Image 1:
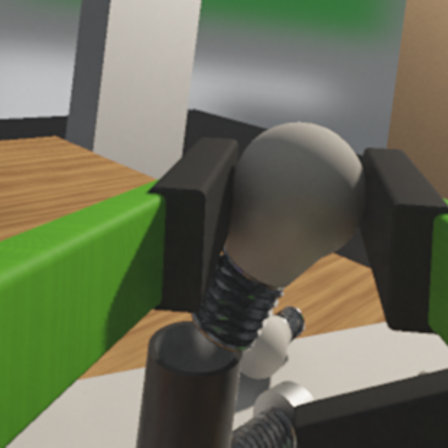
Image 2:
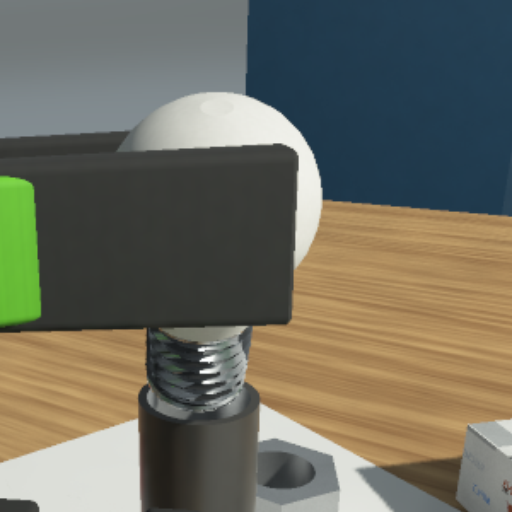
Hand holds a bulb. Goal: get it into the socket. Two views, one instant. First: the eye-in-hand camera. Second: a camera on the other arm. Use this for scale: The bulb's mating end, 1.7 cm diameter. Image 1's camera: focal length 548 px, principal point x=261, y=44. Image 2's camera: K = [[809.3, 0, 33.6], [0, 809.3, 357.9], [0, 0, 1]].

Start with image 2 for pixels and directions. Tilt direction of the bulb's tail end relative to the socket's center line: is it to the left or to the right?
Right
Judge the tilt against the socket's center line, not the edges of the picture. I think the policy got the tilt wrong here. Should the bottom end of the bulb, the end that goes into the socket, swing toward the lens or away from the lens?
toward
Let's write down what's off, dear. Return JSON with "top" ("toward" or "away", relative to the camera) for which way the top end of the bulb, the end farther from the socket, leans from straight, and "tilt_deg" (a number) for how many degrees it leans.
{"top": "toward", "tilt_deg": 22}
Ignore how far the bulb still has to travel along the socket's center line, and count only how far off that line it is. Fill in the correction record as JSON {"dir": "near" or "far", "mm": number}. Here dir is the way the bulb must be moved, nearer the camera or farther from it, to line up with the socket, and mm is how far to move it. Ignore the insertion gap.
{"dir": "far", "mm": 5.3}
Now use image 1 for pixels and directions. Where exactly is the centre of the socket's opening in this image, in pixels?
x=195, y=346
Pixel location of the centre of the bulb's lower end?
x=220, y=326
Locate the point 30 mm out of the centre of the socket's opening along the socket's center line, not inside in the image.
x=212, y=217
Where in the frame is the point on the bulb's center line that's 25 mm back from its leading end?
x=275, y=231
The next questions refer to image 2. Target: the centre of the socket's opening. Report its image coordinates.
x=198, y=396
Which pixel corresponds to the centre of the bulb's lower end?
x=194, y=377
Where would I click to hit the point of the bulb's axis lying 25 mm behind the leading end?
x=204, y=264
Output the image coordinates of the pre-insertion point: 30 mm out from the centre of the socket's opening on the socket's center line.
x=199, y=234
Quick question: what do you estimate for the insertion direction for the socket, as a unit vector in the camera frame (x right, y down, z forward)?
[0.07, 0.91, 0.40]
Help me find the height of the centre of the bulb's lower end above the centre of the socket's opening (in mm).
6.3
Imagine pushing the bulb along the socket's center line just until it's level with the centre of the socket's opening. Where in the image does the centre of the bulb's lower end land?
x=194, y=410
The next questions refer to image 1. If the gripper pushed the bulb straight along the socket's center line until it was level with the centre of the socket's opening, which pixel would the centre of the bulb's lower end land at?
x=217, y=353
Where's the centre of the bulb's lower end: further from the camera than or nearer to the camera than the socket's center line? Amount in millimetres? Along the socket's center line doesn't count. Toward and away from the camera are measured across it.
1.6 mm nearer
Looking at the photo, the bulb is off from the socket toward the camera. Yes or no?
Yes
